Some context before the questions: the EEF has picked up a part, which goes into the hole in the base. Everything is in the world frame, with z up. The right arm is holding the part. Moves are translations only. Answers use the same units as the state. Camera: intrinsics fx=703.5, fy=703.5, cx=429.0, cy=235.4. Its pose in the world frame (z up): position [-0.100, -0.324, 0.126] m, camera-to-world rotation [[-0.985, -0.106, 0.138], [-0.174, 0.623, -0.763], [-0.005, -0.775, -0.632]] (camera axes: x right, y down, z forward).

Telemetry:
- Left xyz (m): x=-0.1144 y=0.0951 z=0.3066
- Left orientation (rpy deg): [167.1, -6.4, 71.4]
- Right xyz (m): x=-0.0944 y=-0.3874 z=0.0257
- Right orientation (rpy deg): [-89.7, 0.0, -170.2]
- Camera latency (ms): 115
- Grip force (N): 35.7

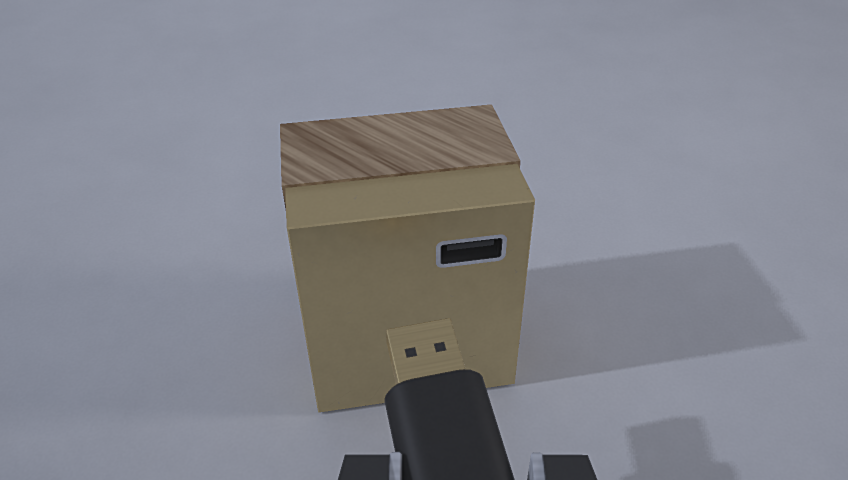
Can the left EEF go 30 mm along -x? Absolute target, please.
x=-0.1444 y=0.0951 z=0.3066

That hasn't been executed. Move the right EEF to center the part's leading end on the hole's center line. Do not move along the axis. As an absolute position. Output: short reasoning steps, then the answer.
Now at x=-0.0944 y=-0.3874 z=0.0257
Move by x=-0.0127 y=-0.0047 z=0.0031
x: -0.0944 - 0.0127 = -0.1071
y: -0.3874 - 0.0047 = -0.3921
z: 0.0257 + 0.0031 = 0.0288
Answer: x=-0.1071 y=-0.3921 z=0.0288
